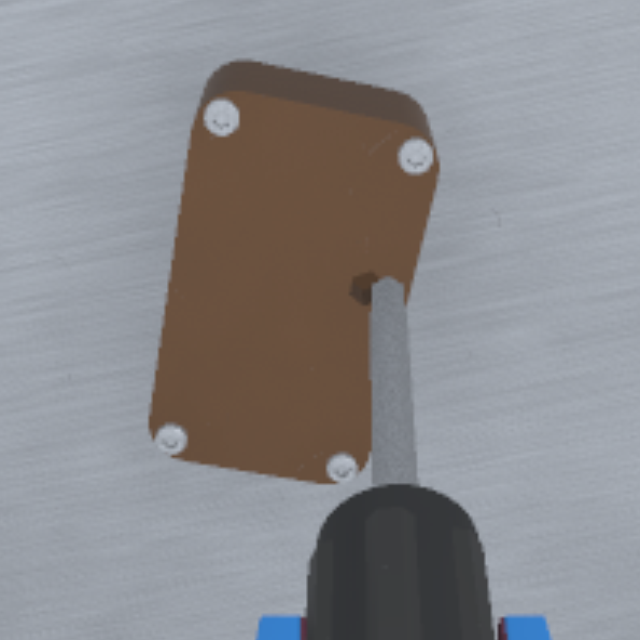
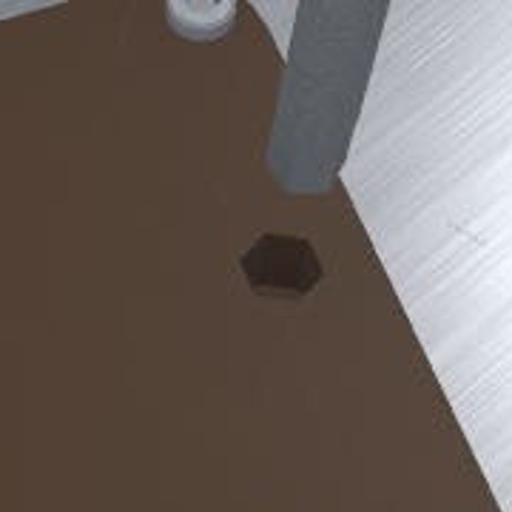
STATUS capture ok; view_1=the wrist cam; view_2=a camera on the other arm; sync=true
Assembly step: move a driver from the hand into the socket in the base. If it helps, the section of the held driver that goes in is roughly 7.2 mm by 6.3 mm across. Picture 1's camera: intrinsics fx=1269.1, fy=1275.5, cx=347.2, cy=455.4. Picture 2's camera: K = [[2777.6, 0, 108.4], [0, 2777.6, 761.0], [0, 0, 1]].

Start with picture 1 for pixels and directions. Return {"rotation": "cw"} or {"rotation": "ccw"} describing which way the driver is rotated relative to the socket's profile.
{"rotation": "ccw"}
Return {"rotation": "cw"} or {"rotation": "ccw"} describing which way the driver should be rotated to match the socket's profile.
{"rotation": "cw"}
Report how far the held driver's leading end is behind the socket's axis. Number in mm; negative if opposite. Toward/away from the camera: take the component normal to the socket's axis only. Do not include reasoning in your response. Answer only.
-2.9
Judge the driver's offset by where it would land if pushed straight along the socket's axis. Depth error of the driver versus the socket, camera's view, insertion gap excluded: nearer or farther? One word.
nearer
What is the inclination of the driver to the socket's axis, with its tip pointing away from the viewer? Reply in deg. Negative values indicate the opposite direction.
-5
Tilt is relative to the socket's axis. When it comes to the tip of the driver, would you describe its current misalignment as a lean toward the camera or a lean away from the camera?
Toward
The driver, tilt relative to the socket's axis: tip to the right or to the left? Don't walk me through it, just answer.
Right
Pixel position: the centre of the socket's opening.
(367, 288)
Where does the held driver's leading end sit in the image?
(387, 291)
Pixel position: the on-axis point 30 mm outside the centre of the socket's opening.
(372, 350)
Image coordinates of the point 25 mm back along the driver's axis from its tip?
(390, 356)
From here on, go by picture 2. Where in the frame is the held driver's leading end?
(304, 164)
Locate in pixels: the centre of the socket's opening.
(282, 267)
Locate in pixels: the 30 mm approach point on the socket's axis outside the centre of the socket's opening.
(312, 65)
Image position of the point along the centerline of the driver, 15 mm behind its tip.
(326, 74)
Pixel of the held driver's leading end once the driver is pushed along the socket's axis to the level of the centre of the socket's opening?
(295, 223)
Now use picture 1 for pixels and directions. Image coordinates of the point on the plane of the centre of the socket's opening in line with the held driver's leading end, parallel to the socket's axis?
(385, 273)
